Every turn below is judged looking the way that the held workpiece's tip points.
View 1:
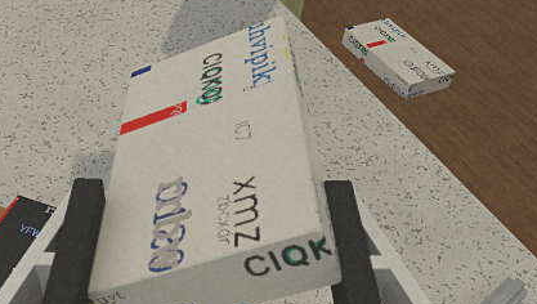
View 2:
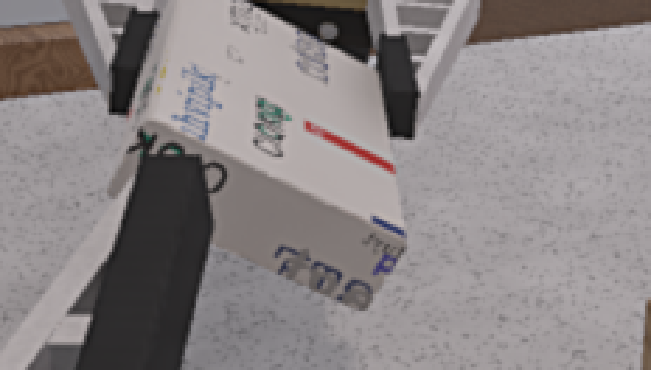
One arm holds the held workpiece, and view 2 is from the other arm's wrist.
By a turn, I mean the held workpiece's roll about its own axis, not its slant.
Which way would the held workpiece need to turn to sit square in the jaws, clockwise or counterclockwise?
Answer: Clockwise
